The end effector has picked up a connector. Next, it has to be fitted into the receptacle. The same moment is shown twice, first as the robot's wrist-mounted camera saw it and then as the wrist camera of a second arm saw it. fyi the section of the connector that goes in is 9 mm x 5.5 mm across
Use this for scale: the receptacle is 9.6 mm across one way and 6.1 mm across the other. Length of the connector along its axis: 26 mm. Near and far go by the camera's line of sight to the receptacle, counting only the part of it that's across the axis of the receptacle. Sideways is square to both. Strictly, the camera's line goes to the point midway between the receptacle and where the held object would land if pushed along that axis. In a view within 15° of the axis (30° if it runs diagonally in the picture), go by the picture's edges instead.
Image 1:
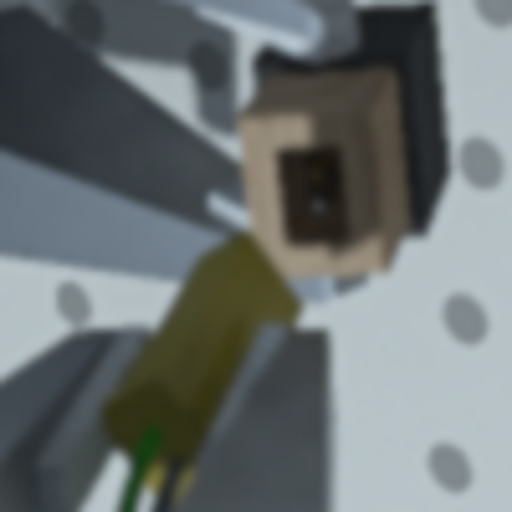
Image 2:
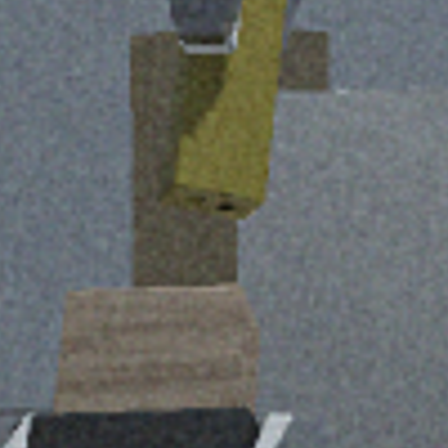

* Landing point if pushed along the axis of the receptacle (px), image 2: [204, 293]

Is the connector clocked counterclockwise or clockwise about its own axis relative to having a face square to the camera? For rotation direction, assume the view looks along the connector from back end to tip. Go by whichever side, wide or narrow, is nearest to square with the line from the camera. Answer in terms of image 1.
Clockwise
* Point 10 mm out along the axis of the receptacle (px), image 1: [288, 241]

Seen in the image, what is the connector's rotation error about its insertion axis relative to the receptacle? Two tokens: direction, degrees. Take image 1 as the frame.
anticlockwise 29

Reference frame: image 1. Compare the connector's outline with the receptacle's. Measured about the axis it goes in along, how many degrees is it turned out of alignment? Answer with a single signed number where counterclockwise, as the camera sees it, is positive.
+29 degrees
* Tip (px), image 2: [210, 204]
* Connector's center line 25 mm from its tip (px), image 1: [170, 439]
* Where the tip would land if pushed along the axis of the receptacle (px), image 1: [275, 241]

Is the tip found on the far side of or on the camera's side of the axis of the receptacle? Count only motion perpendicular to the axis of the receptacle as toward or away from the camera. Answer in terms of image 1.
Far side
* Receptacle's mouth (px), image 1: [313, 196]
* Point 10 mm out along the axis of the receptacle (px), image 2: [175, 207]
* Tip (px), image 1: [252, 281]

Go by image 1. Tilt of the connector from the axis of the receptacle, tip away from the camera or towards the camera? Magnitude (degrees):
Towards, 2°
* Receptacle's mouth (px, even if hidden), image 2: [167, 308]

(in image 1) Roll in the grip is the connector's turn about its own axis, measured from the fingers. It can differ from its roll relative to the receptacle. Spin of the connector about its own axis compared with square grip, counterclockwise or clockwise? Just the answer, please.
Counterclockwise
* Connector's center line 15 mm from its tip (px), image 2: [228, 61]

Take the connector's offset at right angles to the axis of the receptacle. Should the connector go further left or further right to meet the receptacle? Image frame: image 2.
left

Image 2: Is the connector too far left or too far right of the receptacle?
right
